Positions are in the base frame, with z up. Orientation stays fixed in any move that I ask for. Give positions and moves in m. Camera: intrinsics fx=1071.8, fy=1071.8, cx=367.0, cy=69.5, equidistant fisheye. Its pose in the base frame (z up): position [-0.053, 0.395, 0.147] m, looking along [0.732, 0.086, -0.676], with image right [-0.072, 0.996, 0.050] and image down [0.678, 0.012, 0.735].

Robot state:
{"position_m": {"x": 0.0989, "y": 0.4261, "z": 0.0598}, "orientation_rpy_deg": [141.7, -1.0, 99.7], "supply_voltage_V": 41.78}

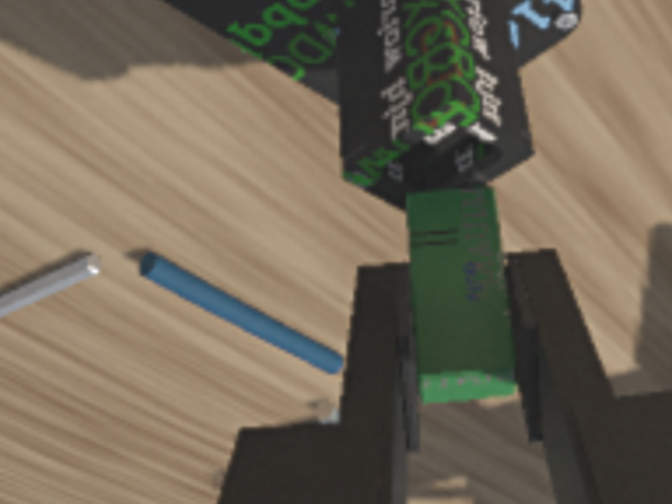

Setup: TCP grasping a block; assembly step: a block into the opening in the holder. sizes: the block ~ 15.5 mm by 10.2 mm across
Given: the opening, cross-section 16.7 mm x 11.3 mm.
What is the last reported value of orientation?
[141.7, -1.0, 99.7]
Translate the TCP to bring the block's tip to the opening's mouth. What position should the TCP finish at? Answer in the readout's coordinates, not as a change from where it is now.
{"x": 0.0883, "y": 0.4226, "z": 0.0595}
